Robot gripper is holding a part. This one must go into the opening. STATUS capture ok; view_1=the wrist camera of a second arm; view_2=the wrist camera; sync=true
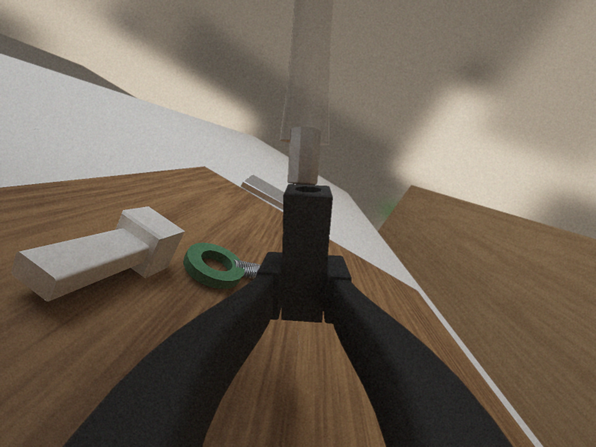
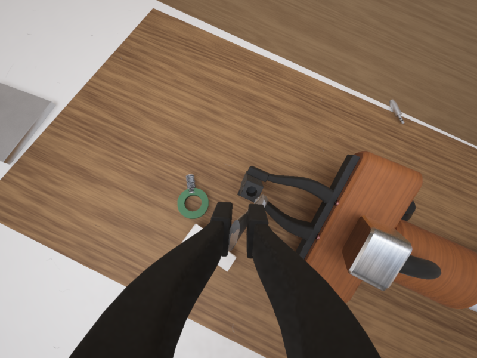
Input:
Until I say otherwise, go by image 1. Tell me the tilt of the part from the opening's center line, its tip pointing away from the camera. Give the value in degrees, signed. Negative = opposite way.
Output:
-15
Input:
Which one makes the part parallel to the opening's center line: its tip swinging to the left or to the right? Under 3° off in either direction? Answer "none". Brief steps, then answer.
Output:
Tip at (302, 183)
30 mm back along its center line: (309, 69)
If it were straight, that would be at (307, 56)
The difference has a component of 2.3 px to the right
At about 4.02 px/mm, that's 2.3 / 4.02 = 0.6 mm
Its rear end leans asin(0.6 / 30) = 1° that way, so its tip points to the left
So: none
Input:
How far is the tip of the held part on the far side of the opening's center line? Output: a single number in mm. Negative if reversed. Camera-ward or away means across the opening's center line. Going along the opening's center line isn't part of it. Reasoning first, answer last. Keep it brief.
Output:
Image 1: tip at (302, 183), opening at (308, 189)
Image 2: tip at (262, 199), opening at (251, 191)
Let g be the gap along the axis, d the offset away from image 1's camera, and s the offset to the right in image 1
s ≈ -2.0 mm
In image 1 it looks 1.4 mm out along the axis: 0.98 g + 0.22 d = 1.4
In image 2 it looks 7.7 mm across the axis (right is positive): -0.86 d + 0.5 s = 7.7
Solving: g = 3.7 mm, d = -10.1 mm
So: -10.1
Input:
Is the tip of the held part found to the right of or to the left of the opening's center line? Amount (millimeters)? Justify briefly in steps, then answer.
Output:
Tip at (302, 183), opening at (308, 189)
Gap along the axis ≈ 3.7 mm
Pushed straight in, it lands at (301, 196)
Its miss has a component of 6.6 px to the left
Scale that way ≈ 3.35 px/mm
Offset = 6.6 / 3.35 = 2.0 mm
So: left, 2.0 mm
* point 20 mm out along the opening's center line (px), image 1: (311, 121)
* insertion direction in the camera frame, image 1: [-0.03, 0.94, 0.34]
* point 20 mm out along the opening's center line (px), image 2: (252, 199)
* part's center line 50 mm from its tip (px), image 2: (249, 216)
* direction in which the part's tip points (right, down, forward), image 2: [0.27, -0.06, 0.96]
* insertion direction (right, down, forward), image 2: [0.04, -0.18, 0.98]
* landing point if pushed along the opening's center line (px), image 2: (262, 198)
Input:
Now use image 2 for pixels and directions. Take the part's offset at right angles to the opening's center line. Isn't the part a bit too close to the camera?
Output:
No
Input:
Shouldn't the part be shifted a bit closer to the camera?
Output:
Yes
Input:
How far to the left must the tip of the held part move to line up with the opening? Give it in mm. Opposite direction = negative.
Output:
7.1
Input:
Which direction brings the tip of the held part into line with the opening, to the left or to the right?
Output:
left
